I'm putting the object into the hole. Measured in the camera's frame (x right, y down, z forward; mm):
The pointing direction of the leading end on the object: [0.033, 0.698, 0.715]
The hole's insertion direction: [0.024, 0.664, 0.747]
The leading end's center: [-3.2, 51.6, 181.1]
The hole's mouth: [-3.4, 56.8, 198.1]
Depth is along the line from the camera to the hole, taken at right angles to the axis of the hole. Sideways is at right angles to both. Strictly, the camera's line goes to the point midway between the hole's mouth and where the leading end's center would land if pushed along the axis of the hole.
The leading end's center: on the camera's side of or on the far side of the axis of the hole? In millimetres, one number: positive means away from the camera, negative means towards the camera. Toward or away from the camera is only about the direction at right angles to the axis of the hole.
-7.4
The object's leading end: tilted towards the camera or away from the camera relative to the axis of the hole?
towards
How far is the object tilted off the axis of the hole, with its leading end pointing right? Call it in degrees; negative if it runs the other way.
0
